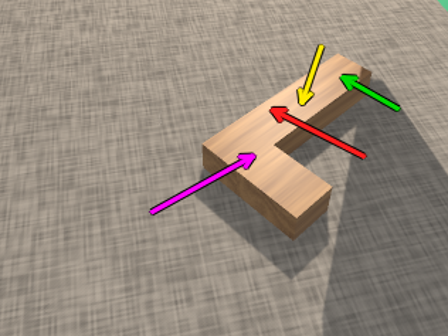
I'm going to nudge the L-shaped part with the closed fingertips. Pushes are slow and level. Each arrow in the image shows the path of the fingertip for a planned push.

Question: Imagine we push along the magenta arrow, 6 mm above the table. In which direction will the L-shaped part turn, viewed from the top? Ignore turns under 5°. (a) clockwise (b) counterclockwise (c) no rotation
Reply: c
